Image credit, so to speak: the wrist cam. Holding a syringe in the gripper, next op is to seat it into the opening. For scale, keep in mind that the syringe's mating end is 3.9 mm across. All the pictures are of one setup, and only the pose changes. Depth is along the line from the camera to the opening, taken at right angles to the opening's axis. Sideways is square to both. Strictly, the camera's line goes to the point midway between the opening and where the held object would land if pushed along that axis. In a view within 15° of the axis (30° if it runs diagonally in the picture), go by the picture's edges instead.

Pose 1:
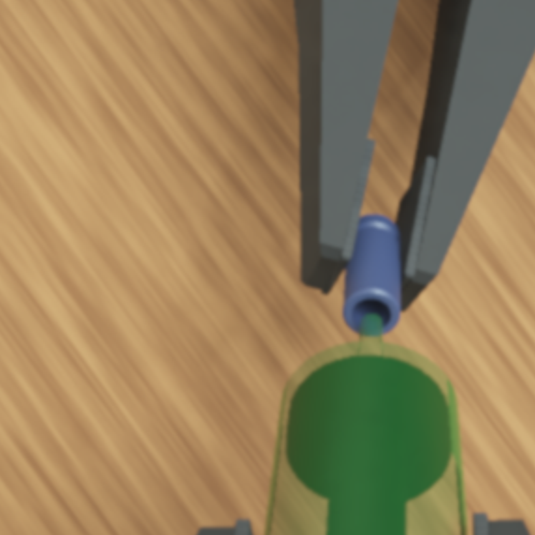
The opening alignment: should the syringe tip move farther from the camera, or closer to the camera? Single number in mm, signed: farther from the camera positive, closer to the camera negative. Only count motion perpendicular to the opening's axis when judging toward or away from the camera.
0.0

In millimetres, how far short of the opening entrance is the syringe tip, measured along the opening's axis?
2.0 mm

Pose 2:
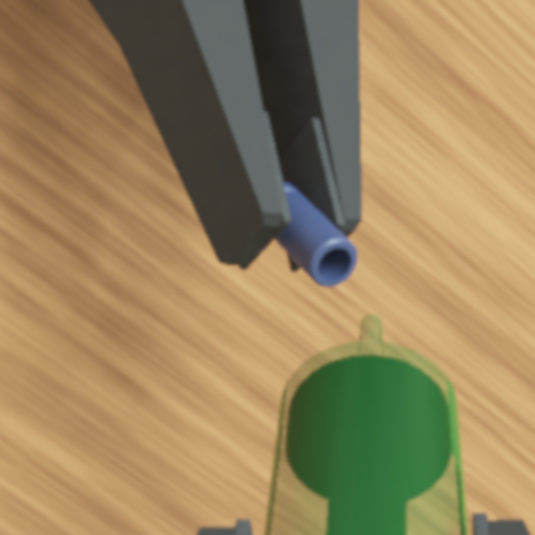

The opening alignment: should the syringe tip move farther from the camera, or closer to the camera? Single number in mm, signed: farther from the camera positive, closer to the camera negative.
1.6

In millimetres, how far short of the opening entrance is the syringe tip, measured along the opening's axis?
16.9 mm

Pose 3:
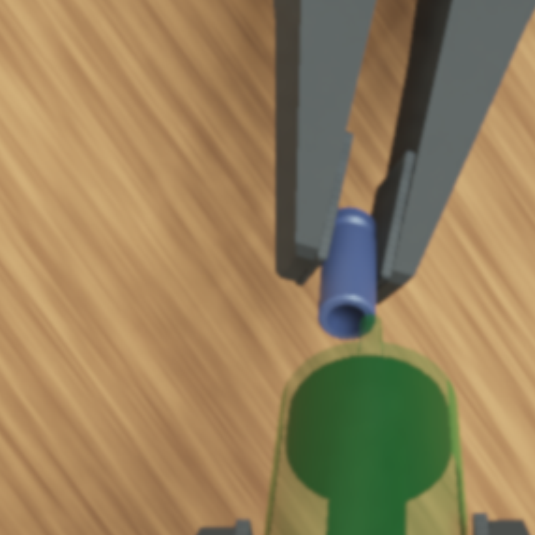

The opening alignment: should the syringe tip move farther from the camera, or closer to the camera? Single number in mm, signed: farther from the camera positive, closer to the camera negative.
-0.2

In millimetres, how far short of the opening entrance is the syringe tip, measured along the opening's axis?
0.3 mm

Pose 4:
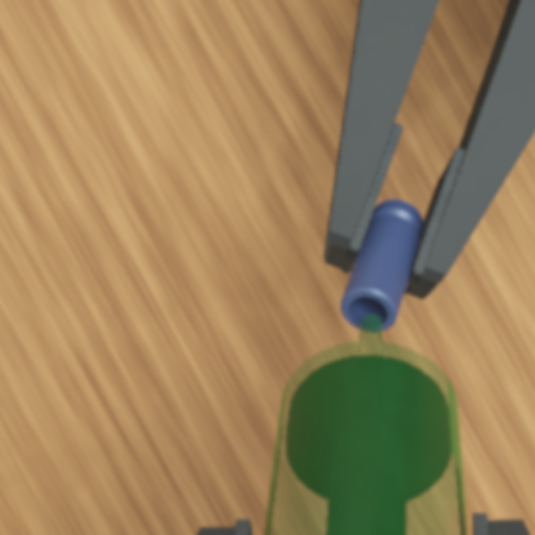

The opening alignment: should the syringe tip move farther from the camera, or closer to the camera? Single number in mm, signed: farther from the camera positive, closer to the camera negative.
-0.7

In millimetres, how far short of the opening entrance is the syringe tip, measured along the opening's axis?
1.1 mm

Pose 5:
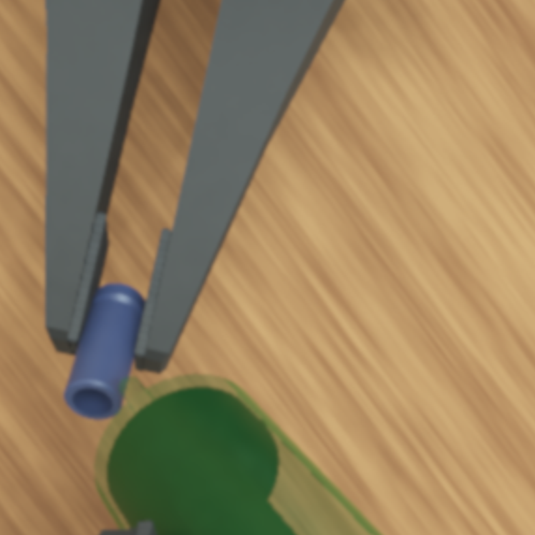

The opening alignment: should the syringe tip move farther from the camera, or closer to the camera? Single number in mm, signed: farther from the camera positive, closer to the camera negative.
6.6

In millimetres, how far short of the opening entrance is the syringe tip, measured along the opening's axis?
1.0 mm

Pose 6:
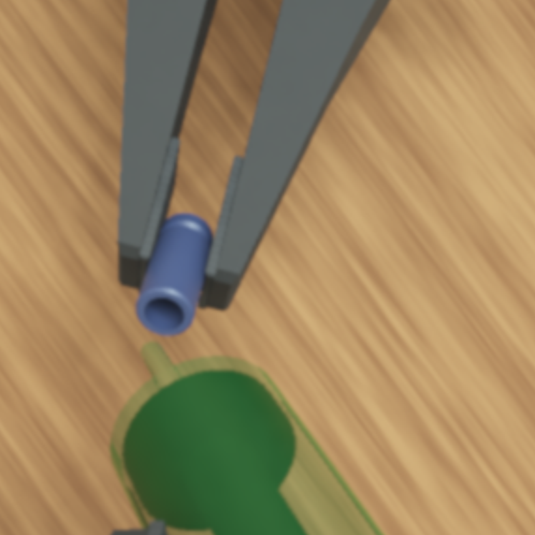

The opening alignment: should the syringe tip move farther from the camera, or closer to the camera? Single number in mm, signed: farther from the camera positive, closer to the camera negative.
-1.6

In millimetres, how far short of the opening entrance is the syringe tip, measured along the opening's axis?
7.2 mm

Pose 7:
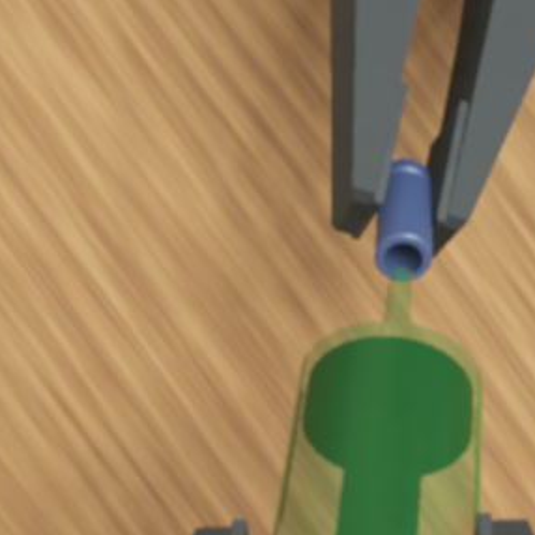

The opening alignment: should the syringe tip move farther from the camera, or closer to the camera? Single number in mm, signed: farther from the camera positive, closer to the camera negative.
3.4

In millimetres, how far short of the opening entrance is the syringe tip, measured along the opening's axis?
8.9 mm

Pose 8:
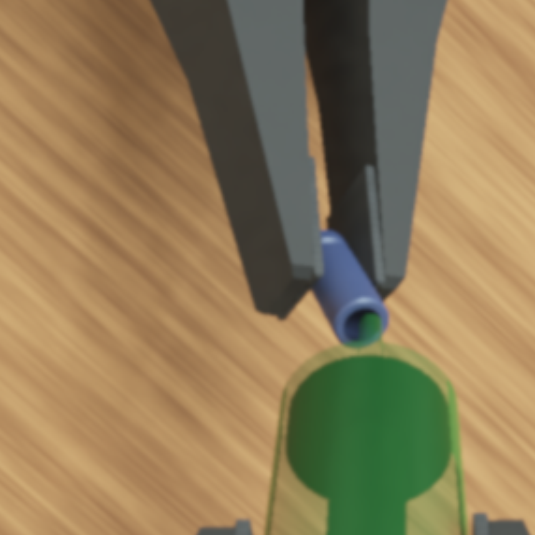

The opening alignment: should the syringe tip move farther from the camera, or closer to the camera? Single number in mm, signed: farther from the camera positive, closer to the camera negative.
0.0

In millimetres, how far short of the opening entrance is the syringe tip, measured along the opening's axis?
0.7 mm
